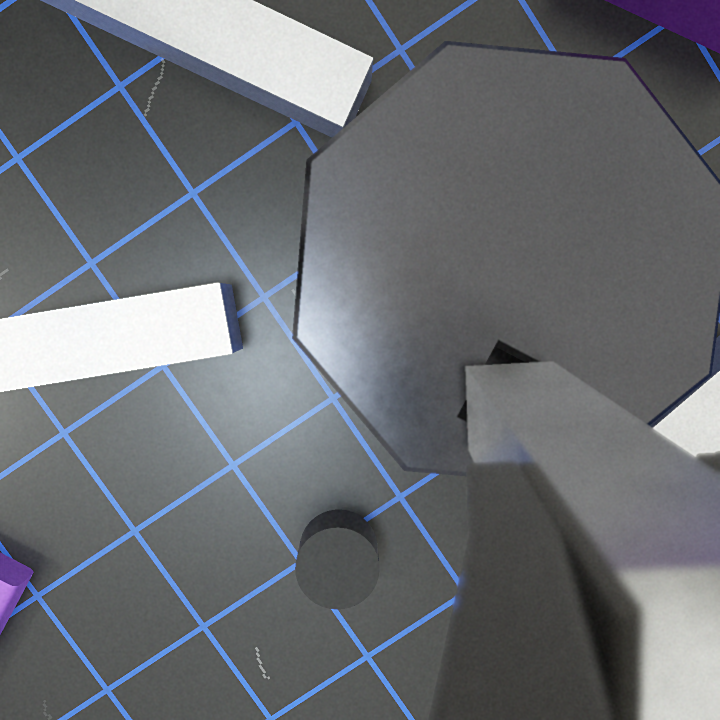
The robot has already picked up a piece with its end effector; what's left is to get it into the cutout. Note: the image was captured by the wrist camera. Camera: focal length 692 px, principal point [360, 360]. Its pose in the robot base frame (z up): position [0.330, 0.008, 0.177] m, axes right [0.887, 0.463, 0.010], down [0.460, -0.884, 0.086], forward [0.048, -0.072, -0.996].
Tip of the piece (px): [510, 406]
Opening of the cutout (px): [515, 398]
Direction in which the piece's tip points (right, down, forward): [0.02, -0.17, 0.99]
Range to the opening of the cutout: 14.0 cm
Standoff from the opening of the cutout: 3.0 mm
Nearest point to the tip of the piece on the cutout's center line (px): [519, 400]
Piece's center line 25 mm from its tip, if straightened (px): [546, 430]
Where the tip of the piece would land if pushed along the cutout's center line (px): [506, 403]
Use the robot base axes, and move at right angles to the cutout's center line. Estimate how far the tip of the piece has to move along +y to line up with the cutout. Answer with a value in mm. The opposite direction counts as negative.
1.8
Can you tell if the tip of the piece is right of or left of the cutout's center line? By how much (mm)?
1.8 mm left
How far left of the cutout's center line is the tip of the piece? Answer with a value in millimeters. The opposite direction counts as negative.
1.8
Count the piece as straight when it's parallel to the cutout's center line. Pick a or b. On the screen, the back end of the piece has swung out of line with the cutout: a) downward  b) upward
a
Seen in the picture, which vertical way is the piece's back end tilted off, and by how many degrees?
Down, 5°
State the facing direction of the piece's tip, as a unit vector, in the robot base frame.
[-0.01, 0.09, -1.00]
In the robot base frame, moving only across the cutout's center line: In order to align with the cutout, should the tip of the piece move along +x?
Yes
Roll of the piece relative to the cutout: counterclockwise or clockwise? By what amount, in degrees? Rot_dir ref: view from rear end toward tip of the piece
31 deg counterclockwise
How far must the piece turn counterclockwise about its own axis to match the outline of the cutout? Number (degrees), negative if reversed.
-31
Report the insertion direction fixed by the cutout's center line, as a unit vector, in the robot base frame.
[0.00, 0.00, -1.00]
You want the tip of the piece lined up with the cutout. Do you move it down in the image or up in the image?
Up
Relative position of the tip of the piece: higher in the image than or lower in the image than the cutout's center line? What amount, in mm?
1.1 mm lower
